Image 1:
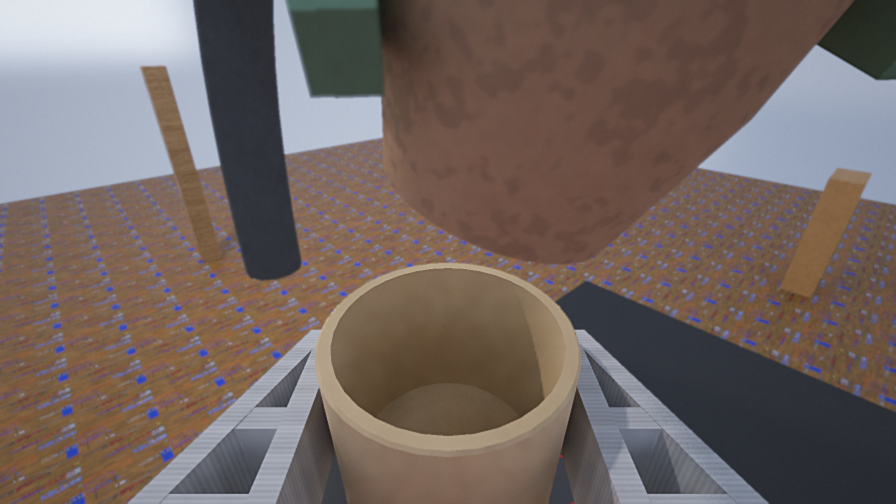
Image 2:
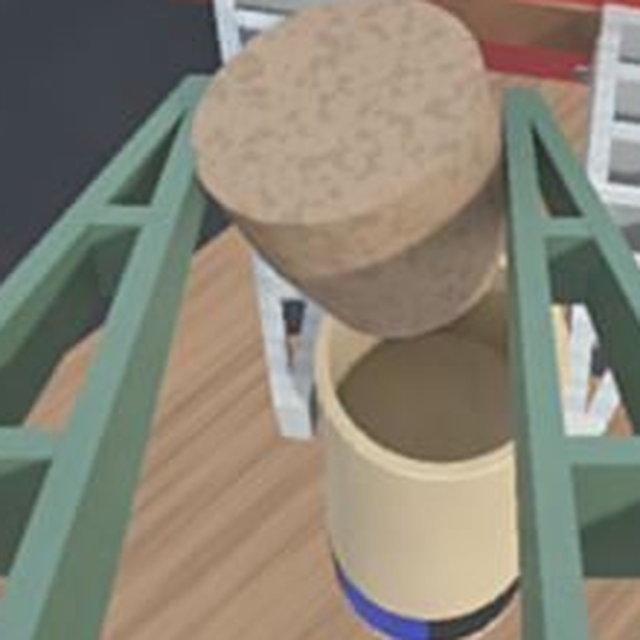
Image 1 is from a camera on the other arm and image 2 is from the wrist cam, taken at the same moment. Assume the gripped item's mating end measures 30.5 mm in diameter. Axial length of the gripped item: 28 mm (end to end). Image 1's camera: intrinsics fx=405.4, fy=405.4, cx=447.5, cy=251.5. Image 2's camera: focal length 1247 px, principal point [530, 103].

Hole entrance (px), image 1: [448, 331]
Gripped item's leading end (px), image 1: [498, 186]
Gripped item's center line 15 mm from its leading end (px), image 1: [566, 27]
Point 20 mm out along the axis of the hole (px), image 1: [448, 196]
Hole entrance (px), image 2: [443, 351]
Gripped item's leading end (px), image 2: [409, 253]
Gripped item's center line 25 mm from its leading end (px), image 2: [346, 121]
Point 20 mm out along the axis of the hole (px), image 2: [447, 285]
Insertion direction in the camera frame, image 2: [-0.08, 0.57, 0.82]
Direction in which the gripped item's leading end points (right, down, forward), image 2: [0.20, 0.66, 0.73]
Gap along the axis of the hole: 22.1 mm
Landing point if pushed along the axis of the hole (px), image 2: [408, 329]
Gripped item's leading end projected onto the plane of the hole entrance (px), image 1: [487, 345]

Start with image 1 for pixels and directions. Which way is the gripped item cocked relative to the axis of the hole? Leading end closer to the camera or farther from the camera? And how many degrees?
Farther, 4°

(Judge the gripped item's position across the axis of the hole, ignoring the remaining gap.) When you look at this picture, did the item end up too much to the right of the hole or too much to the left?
right

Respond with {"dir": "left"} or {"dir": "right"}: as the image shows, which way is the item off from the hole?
{"dir": "right"}

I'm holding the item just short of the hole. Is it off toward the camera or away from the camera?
It's off toward the camera.
